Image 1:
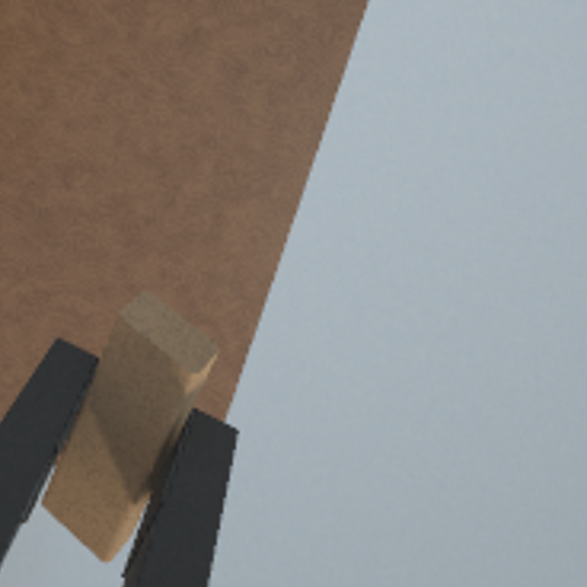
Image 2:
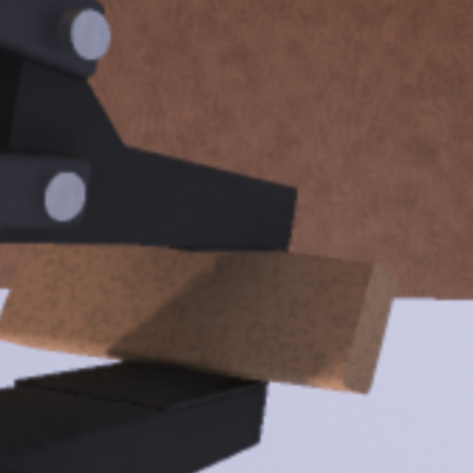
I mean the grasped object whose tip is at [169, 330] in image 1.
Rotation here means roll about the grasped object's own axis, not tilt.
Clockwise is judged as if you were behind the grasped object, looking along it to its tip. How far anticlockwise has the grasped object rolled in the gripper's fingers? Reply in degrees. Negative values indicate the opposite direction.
17
